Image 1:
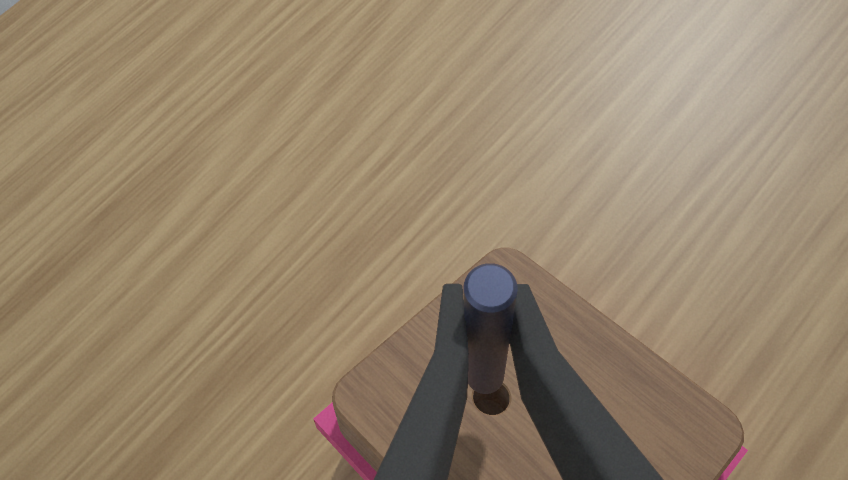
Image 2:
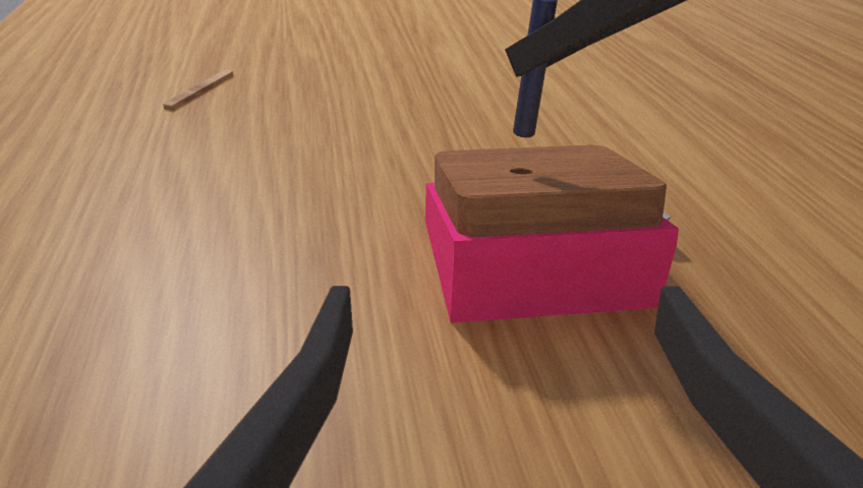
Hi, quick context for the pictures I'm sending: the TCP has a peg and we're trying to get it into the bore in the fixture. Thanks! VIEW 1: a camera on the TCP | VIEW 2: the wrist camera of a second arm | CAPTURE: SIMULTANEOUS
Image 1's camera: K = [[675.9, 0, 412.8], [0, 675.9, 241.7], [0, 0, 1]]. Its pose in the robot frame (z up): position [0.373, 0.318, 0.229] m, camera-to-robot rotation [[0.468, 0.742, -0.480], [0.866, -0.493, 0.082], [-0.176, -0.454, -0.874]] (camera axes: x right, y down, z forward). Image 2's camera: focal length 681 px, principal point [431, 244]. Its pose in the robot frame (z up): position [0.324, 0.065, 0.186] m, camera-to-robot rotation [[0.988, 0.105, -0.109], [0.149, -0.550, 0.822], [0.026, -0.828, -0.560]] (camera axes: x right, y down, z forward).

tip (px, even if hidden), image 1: [484, 375]
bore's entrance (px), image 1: [491, 396]
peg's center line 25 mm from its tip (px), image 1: [487, 342]
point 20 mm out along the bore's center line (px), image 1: [497, 363]
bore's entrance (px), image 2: [521, 170]
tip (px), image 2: [523, 134]
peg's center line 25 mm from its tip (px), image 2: [533, 75]
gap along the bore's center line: 16.7 mm
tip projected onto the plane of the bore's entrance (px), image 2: [521, 173]
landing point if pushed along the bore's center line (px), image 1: [480, 403]
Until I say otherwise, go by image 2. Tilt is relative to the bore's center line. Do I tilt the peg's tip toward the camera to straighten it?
Yes.
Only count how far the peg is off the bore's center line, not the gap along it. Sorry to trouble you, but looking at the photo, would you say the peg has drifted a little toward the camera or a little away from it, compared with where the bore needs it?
toward
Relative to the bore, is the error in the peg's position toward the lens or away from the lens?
Toward the lens
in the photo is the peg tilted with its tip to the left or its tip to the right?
left
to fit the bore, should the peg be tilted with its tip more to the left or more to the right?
right
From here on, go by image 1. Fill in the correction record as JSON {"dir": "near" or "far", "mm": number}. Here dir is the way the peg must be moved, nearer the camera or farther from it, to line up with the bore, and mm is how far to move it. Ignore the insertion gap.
{"dir": "far", "mm": 2.3}
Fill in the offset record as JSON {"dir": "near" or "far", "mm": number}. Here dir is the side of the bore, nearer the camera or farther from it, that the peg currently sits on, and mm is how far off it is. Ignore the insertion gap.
{"dir": "near", "mm": 2.3}
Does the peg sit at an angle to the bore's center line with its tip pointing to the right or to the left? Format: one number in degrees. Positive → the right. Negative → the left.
1.3
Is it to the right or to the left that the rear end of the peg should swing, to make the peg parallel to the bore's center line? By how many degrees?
1.3 deg right
